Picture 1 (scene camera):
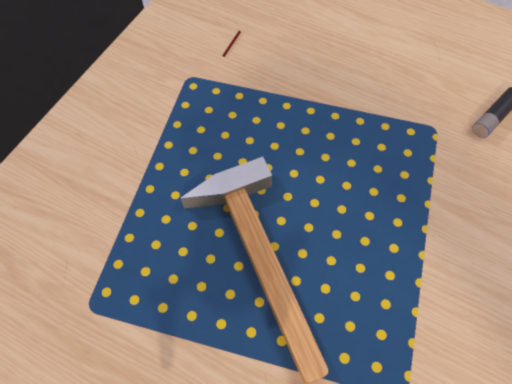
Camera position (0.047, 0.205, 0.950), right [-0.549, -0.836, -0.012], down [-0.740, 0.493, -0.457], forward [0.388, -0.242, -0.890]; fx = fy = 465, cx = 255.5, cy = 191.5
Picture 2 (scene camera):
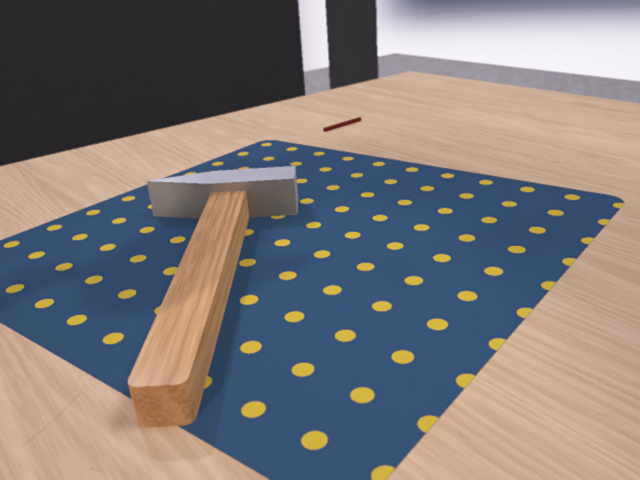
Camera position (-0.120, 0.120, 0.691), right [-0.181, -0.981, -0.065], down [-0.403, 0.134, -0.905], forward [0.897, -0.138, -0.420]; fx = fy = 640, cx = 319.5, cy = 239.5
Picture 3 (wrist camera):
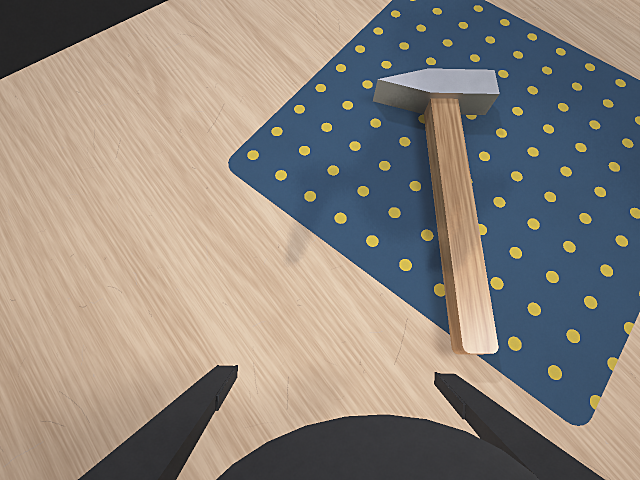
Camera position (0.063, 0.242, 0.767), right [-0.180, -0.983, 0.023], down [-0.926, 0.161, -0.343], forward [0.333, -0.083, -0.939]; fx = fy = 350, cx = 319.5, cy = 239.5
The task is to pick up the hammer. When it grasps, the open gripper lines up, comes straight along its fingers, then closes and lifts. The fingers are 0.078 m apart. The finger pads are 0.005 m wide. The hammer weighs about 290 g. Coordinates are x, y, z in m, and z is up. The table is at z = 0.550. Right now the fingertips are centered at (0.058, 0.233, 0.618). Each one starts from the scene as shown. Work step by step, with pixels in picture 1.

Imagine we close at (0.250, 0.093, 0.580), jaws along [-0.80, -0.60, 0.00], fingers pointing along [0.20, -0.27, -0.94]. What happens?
Open fingertips: (203, 142) and (281, 165)
Their height above the table: 0.030 m
Way in: clear.
Between the pads: nothing. They close 0.007 m short of it.
Answer: The fingers miss it, and close on air.

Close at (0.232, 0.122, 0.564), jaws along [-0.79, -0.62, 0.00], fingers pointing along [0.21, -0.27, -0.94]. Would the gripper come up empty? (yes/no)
Open fingertips: (188, 179) and (266, 202)
Their height above the table: 0.014 m
Way in: clear.
The fingers overlap it by 0.009 m from their tips.
They meet a corner or a slope.
That's too steep for friction to hold.
Answer: yes
